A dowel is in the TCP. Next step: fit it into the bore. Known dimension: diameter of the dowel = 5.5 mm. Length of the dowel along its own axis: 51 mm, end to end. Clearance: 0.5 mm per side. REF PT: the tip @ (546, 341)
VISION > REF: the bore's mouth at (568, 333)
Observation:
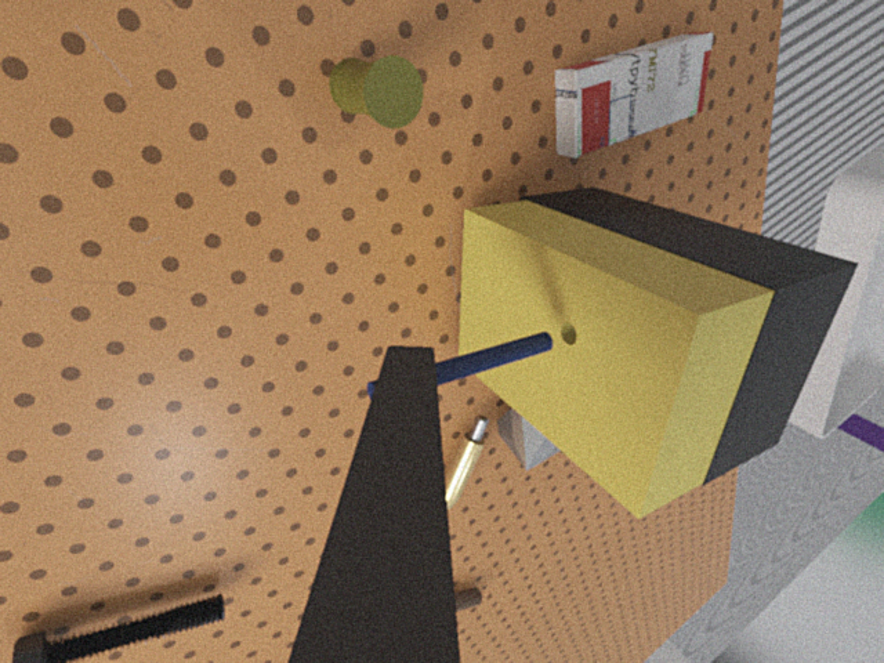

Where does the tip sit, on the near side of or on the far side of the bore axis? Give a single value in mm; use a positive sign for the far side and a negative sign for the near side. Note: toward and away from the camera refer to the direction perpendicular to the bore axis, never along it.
-0.2
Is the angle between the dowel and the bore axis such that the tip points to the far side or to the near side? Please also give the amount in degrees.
Far side, 1 deg
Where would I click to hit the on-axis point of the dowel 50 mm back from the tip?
(376, 392)
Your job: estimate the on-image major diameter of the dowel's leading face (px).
20 px
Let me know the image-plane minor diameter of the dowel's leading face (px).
13 px
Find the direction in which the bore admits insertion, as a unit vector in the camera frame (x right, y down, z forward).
[0.86, -0.23, 0.45]
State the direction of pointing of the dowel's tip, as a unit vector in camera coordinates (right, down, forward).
[0.85, -0.23, 0.47]
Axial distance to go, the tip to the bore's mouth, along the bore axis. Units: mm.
8.2 mm
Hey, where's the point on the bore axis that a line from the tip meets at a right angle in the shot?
(545, 340)
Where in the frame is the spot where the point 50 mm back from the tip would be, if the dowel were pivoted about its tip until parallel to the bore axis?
(374, 392)
